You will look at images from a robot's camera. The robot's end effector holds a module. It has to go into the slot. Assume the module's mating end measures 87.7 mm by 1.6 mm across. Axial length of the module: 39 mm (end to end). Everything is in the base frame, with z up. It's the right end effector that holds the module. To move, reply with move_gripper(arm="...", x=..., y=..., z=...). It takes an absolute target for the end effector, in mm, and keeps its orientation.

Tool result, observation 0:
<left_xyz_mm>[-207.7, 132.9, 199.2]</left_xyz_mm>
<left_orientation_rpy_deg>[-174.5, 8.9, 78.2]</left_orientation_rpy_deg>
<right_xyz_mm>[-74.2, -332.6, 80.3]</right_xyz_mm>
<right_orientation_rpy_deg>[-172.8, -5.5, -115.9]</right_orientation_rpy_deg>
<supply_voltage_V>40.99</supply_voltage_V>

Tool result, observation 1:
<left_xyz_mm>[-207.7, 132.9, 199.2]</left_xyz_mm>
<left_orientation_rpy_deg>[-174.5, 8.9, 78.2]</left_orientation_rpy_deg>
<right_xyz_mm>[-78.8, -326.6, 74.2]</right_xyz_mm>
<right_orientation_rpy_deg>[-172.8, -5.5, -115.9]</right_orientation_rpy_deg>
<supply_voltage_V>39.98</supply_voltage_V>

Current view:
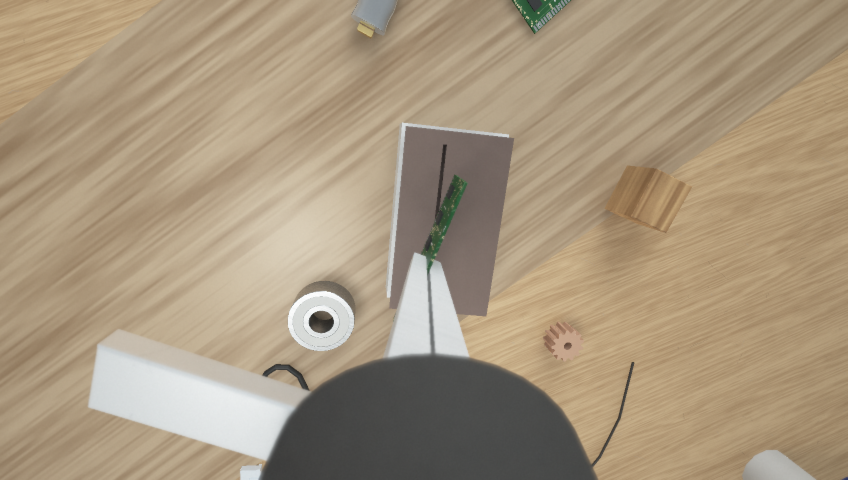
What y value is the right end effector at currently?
-326.6
